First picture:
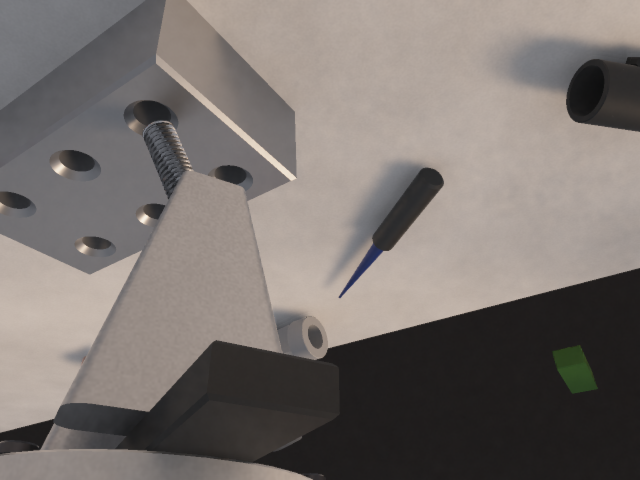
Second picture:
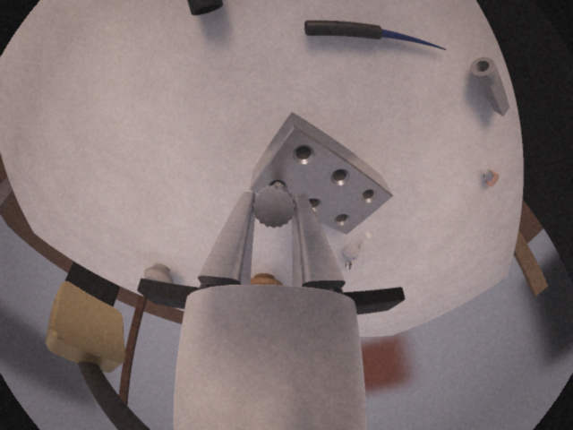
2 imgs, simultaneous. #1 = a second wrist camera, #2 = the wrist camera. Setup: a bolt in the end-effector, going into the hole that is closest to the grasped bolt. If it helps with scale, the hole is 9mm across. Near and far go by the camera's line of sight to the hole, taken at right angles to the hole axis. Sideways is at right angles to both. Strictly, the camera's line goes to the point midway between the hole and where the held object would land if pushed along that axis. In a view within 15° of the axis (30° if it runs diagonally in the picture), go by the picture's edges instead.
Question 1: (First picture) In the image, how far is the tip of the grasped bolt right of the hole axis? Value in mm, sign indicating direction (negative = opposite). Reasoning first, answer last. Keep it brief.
Tip at (158,130), hole at (151,119)
Gap along the axis ≈ 2.7 mm
Pushed straight in, it lands at (159,122)
Its miss has a component of 8.5 px right
Scale that way ≈ 4.32 px/mm
Offset = 8.5 / 4.32 = 2.0 mm
Answer: 2.0
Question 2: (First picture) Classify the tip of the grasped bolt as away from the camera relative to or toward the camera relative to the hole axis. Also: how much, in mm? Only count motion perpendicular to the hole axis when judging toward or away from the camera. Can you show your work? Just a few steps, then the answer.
The first picture: tip at (158,130), hole at (151,119)
The second picture: tip at (277,187), hole at (277,187)
Let g be the gap along the axis, d the offset away from the first picture's camera, and s the offset to the right in the first picture
s ≈ 2.0 mm
In the first picture it looks 2.1 mm out along the axis: 0.72 g + 0.69 d - 0.01 s = 2.1
In the second picture it looks 0.1 mm across the axis (right is positive): 0.99 d - 0.11 s = 0.1
Solving: g = 2.6 mm, d = 0.3 mm
Answer: away, 0.3 mm
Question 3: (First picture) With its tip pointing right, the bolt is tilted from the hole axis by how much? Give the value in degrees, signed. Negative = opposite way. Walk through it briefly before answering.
Tip at (158,130)
10 mm back along its center line: (171,162)
If it were straight, that would be at (153,162)
The difference has a component of 18.6 px right
At about 4.48 px/mm, that's 18.6 / 4.48 = 4.2 mm
Its back end leans asin(4.2 / 10) = 25° that way, so its tip points left
Answer: -25
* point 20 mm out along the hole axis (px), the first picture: (140,184)
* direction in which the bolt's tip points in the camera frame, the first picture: [-0.43, -0.83, 0.37]
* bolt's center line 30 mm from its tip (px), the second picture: (274,202)
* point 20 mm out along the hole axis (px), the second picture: (277,209)
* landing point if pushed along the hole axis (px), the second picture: (277,185)
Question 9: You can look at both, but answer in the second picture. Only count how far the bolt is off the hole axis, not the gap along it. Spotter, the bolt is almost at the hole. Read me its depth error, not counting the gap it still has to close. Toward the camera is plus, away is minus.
+2.0 mm
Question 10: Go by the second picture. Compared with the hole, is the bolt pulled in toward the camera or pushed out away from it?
Pulled in
